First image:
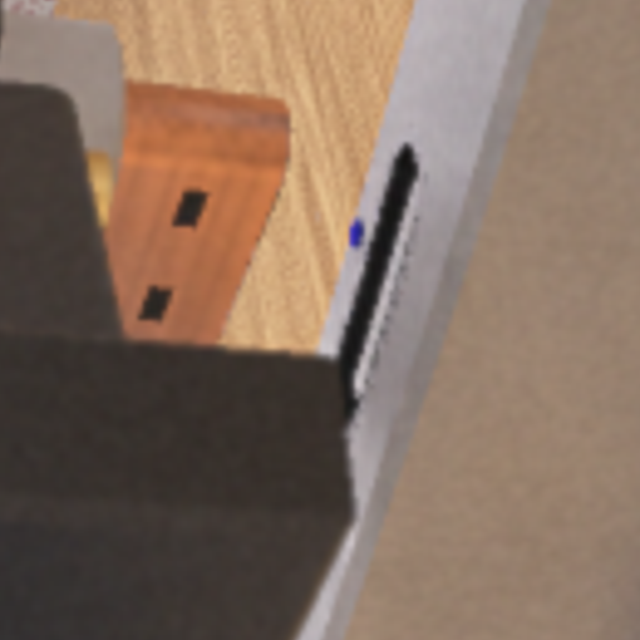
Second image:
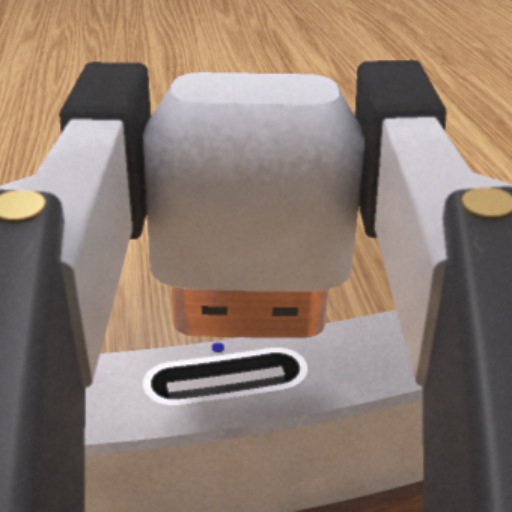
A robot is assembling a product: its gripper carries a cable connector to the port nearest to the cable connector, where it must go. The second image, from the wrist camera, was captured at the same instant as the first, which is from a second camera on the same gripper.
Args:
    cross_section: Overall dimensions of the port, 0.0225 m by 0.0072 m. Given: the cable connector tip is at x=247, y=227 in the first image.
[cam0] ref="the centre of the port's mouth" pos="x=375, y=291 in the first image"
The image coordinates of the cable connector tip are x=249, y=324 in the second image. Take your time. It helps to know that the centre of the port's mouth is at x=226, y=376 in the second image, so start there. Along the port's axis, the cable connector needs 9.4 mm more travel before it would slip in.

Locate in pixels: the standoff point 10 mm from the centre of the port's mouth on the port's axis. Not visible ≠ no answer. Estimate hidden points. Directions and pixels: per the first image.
x=229, y=279

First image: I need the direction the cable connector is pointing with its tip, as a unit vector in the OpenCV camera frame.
[0.99, 0.12, 0.11]

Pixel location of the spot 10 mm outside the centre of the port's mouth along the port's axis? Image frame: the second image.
x=224, y=328

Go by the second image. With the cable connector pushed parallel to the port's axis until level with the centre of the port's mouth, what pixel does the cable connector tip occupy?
x=249, y=369

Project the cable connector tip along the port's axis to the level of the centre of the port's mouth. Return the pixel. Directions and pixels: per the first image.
x=386, y=239

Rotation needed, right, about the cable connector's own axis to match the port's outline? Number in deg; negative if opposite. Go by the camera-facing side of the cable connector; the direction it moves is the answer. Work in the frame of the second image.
12.7

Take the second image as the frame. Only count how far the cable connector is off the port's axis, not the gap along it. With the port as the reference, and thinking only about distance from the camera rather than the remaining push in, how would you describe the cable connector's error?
Further from the camera than the target

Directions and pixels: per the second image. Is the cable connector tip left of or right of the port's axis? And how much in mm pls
3 mm right

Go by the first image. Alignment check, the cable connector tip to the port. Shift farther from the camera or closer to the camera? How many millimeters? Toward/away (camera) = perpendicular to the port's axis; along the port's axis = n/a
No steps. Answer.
2 mm farther

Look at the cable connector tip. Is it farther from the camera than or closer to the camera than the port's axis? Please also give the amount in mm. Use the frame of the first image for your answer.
2 mm closer
